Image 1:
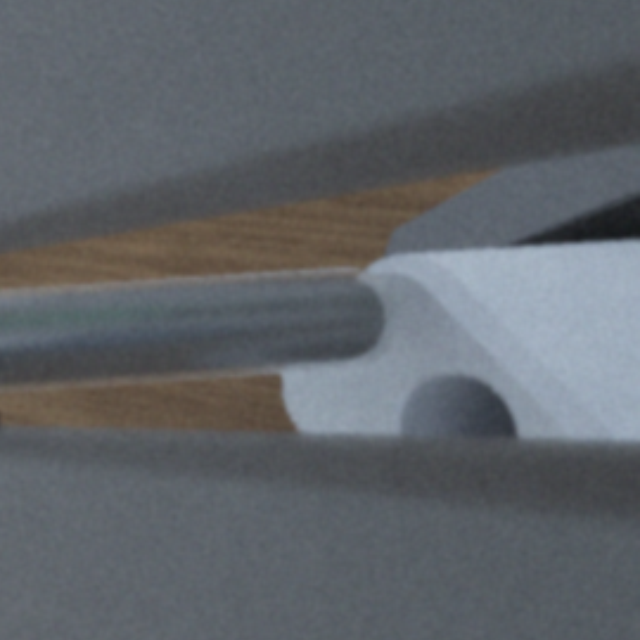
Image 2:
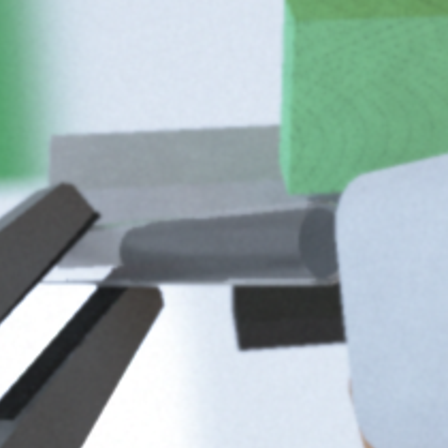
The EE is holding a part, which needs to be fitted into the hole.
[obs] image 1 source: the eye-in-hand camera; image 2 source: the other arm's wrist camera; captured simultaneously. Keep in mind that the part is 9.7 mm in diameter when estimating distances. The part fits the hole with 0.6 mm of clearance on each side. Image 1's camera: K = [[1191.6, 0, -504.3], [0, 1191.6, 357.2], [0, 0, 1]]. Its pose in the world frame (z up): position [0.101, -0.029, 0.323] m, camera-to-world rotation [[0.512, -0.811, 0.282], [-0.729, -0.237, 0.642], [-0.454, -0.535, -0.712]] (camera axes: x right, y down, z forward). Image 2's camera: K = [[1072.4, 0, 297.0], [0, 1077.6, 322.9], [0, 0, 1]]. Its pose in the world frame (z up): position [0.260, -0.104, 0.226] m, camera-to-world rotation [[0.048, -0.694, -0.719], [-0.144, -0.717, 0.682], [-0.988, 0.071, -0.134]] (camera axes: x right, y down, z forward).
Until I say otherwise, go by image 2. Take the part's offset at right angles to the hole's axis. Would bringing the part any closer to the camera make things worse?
Yes

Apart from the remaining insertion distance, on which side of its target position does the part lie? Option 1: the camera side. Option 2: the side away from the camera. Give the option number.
1

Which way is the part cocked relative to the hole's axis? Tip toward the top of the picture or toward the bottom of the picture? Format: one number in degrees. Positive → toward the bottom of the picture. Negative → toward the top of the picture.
5

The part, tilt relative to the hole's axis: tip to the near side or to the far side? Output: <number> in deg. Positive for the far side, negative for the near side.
-6

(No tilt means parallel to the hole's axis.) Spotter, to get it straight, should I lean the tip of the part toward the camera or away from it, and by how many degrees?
Away from the camera, 6°
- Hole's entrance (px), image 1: (452, 432)
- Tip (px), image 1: (360, 317)
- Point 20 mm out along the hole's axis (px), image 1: (273, 450)
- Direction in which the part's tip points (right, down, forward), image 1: [0.99, -0.07, 0.09]
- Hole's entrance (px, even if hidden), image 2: (396, 336)
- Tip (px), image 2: (329, 242)
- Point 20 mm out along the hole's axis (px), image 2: (281, 345)
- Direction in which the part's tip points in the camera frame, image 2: [0.59, 0.03, -0.80]
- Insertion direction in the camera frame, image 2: [0.66, -0.07, -0.75]
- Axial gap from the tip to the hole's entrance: 4.8 mm
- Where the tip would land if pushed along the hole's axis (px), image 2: (359, 237)
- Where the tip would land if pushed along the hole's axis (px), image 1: (401, 314)

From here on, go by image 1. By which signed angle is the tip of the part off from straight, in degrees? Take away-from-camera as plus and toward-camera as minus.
-7°

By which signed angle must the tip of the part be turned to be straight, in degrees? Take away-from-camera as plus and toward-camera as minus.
+7°
